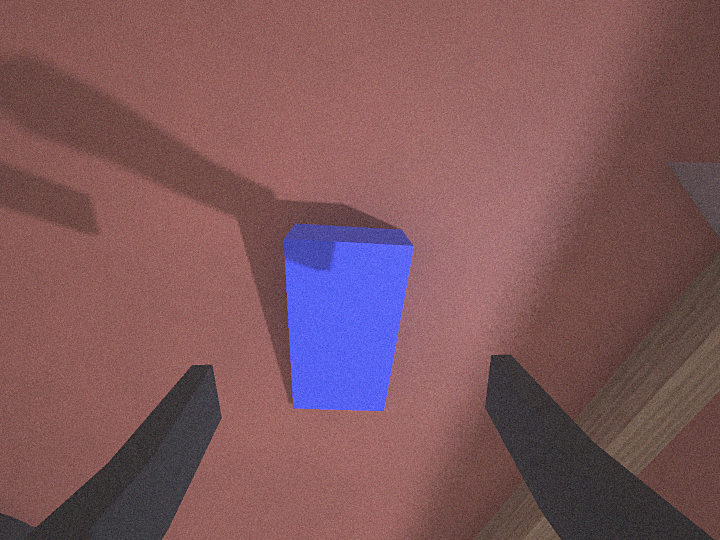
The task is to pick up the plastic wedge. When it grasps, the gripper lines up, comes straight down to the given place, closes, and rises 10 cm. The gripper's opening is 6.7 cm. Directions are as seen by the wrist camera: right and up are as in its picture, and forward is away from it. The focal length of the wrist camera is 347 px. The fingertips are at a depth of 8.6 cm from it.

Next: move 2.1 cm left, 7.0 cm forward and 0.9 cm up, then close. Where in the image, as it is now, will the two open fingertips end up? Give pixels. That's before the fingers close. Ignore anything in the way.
[234, 316] and [383, 311]

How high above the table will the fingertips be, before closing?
0.7 cm

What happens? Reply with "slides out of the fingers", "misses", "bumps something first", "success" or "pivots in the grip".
bumps something first

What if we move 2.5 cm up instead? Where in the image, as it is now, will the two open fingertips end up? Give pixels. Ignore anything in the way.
[217, 288] and [487, 281]

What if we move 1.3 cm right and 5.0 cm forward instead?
[302, 346] and [472, 341]

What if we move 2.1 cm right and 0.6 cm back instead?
[296, 401] and [585, 390]
